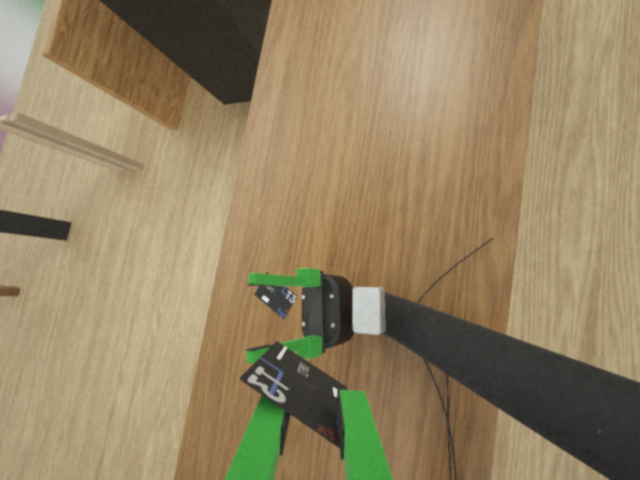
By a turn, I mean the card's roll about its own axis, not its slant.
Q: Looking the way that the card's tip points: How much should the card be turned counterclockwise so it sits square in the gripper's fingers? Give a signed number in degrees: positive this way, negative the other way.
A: +28
